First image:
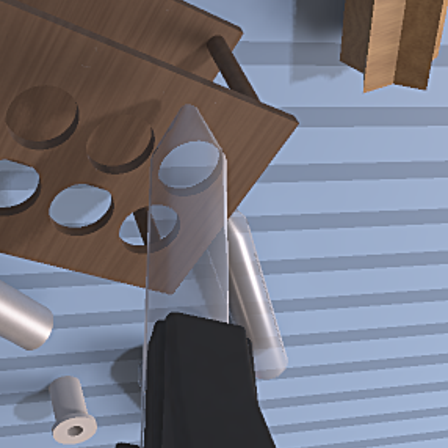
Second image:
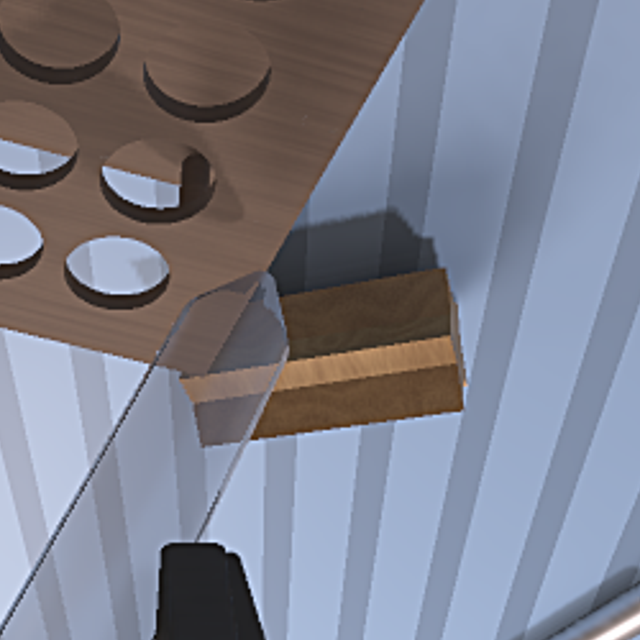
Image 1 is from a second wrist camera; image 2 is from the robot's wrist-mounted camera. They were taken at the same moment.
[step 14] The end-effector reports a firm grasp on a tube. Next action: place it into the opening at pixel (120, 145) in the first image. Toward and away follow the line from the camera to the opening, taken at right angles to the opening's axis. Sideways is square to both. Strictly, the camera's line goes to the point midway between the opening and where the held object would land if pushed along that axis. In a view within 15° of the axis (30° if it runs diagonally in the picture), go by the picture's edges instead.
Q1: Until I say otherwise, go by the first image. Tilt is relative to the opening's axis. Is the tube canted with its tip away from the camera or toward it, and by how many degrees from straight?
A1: Tip toward the camera, 7.1°

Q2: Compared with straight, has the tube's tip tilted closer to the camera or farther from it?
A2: Closer to the camera.

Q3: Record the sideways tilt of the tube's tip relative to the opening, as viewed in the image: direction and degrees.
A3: Right, 18.9°

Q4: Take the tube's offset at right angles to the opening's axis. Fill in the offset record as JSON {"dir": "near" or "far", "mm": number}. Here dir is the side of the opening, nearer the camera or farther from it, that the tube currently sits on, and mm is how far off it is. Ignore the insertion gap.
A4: {"dir": "near", "mm": 7.3}

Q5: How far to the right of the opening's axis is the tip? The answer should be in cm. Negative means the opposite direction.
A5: 1.62

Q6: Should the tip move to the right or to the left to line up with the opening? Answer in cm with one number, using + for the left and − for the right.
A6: 1.62

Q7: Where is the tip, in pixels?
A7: [188, 111]

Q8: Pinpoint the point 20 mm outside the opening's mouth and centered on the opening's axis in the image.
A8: [142, 202]

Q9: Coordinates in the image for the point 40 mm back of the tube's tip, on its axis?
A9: [186, 274]

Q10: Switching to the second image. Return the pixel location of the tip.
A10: [261, 282]

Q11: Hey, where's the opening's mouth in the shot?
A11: [157, 182]

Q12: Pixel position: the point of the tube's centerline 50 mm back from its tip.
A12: [136, 521]

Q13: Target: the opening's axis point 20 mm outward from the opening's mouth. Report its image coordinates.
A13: [147, 293]

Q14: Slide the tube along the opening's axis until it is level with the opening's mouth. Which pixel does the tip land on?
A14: [263, 236]

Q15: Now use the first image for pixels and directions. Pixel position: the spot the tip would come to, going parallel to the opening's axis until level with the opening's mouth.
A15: [177, 88]

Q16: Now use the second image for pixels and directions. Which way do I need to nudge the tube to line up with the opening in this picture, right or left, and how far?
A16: Left, 14.9 mm
